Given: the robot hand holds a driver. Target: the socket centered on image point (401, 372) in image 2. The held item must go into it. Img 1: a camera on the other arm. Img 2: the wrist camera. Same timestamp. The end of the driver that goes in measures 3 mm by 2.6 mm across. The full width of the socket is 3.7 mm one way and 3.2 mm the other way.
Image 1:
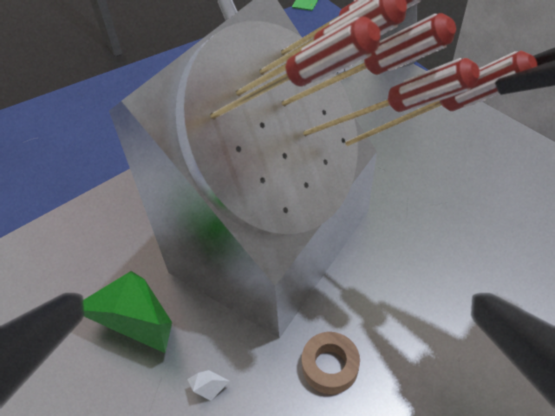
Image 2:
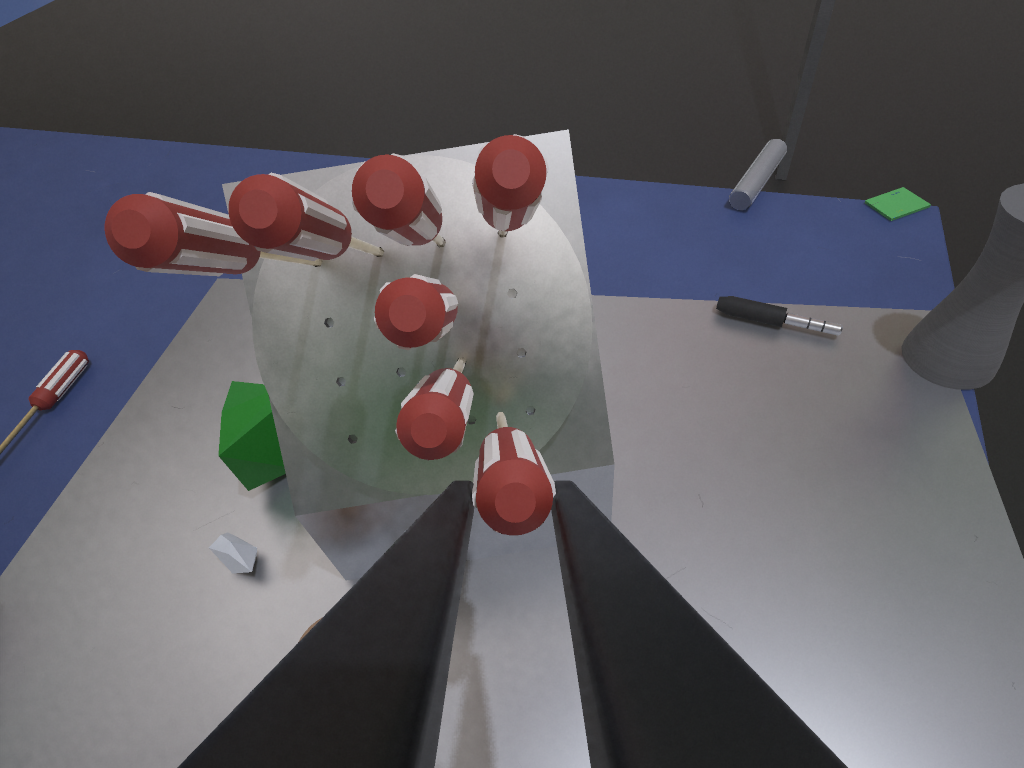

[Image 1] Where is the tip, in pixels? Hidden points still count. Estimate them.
(346, 143)

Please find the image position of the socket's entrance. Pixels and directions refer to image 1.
(284, 155)

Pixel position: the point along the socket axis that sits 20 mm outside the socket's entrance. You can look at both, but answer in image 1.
(308, 147)

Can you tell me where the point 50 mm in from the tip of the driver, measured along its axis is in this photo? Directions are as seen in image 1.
(415, 113)

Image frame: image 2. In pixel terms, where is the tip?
(500, 416)

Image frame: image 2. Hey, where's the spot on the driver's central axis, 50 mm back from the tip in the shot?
(504, 440)

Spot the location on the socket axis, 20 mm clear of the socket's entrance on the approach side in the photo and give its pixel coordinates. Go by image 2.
(391, 380)

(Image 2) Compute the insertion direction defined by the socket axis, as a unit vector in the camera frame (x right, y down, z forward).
[-0.03, -0.14, 0.99]

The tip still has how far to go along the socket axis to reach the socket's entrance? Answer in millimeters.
11.7 mm

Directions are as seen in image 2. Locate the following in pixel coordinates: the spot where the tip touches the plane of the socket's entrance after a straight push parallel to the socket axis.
(500, 409)

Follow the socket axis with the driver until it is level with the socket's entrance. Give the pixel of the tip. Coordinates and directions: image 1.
(332, 148)

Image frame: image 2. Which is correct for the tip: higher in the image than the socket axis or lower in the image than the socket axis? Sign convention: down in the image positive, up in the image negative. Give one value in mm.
13.5

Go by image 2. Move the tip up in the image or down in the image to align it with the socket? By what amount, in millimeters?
up, 13.5 mm

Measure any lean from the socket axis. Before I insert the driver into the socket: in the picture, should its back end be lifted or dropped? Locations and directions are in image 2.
Dropped

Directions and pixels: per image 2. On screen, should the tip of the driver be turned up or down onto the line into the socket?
up

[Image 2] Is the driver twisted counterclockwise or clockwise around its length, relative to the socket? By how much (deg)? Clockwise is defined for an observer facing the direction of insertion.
Unclear from this view: probably between 32.0 degrees clockwise and 4.0 degrees clockwise. I'd look again from closer, or from another side.

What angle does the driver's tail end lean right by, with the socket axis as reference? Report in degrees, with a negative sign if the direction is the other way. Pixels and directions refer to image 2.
0.6

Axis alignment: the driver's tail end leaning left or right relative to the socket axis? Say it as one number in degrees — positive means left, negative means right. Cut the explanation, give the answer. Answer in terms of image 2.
-0.6

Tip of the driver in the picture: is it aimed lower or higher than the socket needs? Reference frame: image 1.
lower

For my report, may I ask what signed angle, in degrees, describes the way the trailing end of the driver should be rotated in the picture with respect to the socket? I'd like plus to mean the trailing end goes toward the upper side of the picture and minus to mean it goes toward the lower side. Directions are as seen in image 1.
-4.6°
